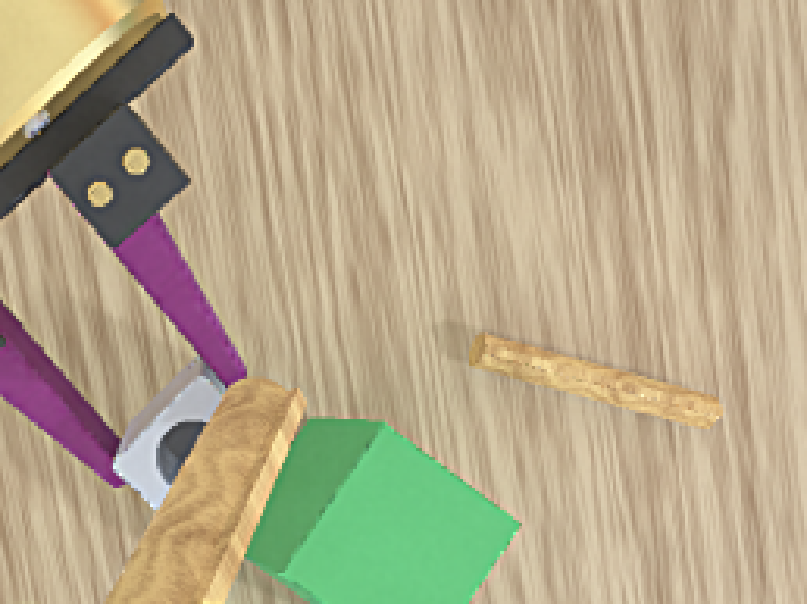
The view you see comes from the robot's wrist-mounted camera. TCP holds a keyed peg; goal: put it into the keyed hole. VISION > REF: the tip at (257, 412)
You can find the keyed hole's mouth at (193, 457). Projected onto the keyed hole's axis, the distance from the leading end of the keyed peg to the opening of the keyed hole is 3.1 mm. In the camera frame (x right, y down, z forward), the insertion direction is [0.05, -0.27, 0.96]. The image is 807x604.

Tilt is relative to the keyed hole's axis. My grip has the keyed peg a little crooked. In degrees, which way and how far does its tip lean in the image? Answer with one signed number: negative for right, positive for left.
-12°

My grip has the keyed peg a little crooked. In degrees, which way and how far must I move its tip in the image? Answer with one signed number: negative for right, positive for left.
12°

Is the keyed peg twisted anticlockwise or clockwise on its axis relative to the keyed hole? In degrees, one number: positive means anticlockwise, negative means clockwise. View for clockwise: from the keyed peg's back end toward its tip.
-20

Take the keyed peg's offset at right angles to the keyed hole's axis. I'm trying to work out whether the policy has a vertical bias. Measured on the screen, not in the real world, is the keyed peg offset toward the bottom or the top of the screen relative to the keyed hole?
Top

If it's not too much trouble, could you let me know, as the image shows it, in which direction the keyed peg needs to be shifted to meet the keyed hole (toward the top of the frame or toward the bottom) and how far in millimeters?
Toward the bottom of the frame, 8.6 mm

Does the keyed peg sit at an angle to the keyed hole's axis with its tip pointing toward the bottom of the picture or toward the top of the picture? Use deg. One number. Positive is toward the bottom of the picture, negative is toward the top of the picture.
-12

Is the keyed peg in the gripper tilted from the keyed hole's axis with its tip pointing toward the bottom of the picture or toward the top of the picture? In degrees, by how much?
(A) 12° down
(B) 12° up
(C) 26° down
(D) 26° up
B

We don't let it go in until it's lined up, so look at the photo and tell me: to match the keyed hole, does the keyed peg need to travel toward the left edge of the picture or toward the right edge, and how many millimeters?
Toward the left edge, 10.8 mm
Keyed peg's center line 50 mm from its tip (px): (186, 555)
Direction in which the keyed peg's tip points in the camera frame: [0.26, -0.46, 0.85]
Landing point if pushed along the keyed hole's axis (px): (257, 409)
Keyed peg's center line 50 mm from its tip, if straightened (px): (265, 483)
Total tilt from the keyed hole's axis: 17°
